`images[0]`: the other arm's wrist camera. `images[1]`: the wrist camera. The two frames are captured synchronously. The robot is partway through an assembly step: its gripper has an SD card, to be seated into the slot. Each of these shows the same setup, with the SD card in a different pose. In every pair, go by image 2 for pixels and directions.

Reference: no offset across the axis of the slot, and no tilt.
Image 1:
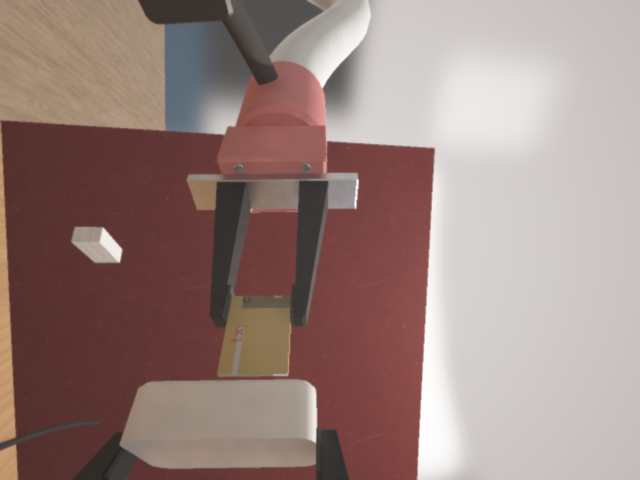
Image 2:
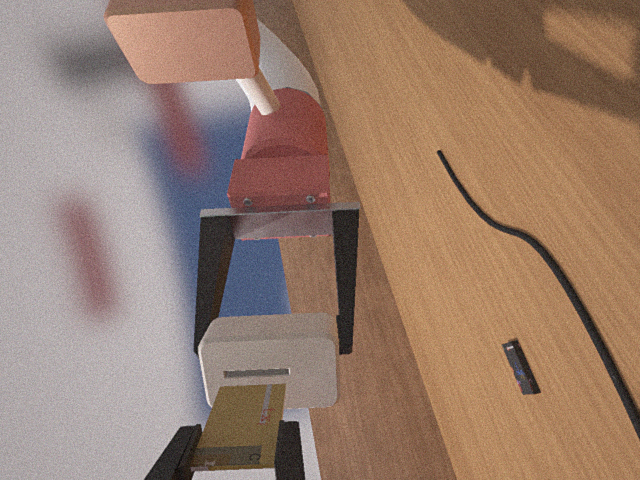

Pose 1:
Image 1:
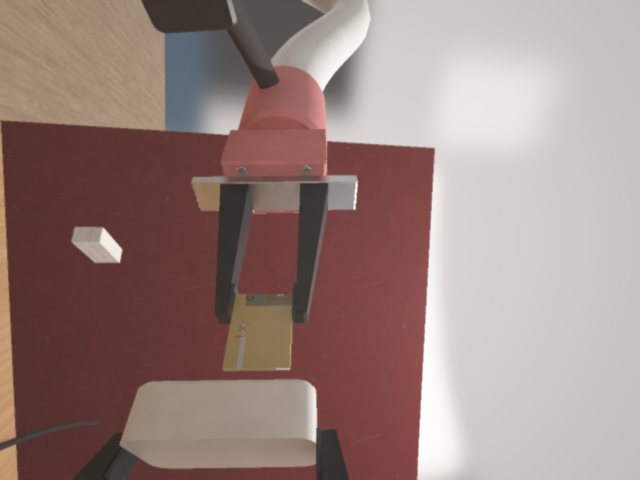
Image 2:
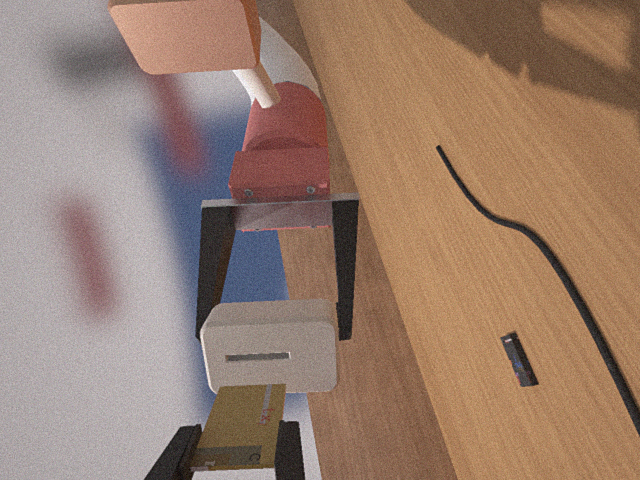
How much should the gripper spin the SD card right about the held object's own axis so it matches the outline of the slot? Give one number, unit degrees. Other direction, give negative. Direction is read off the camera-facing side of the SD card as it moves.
0
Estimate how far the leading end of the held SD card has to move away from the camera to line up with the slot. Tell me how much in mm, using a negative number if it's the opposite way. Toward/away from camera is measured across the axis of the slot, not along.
-4

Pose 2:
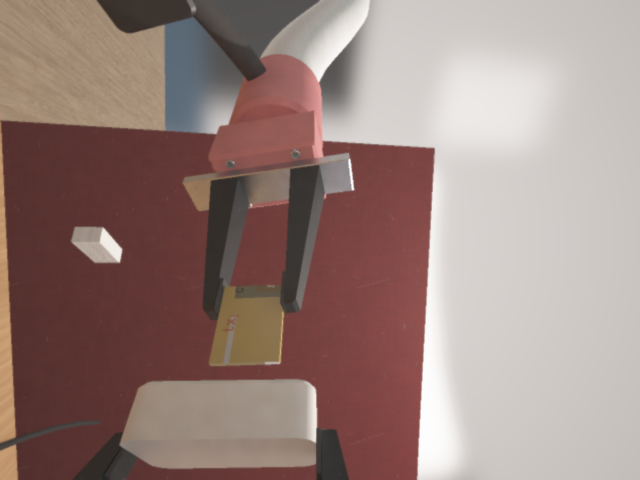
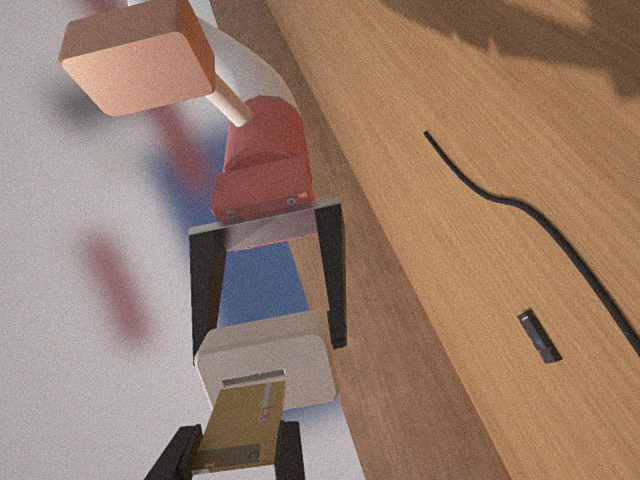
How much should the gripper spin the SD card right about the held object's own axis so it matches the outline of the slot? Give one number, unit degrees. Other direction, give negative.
-3
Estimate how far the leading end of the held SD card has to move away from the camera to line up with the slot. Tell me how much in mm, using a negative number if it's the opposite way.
+4

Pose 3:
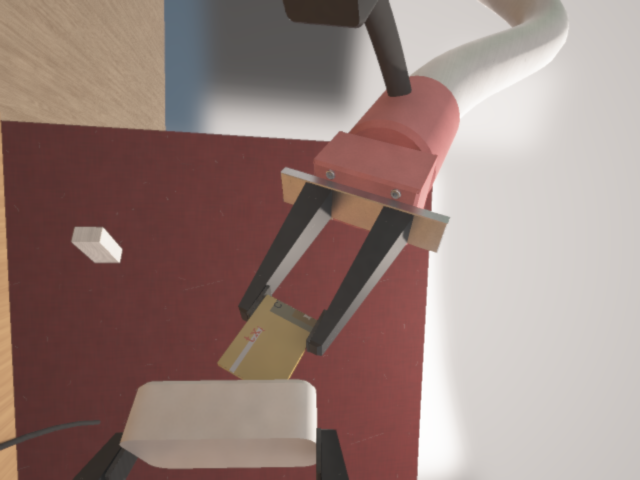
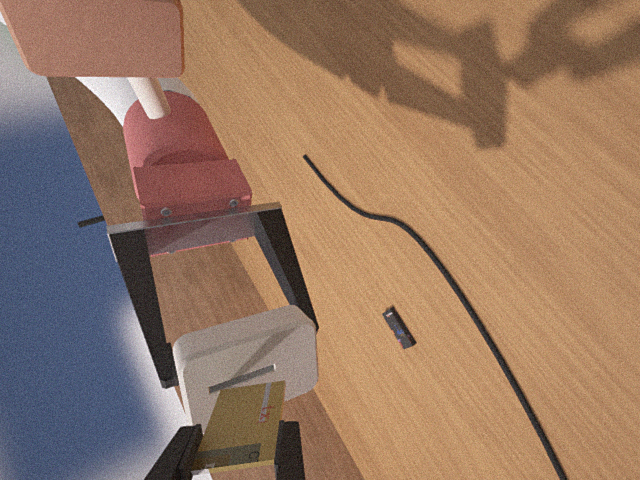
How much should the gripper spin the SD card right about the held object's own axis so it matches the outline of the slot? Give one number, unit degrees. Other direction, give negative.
+7
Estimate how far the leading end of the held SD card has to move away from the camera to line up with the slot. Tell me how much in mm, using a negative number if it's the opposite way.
-1
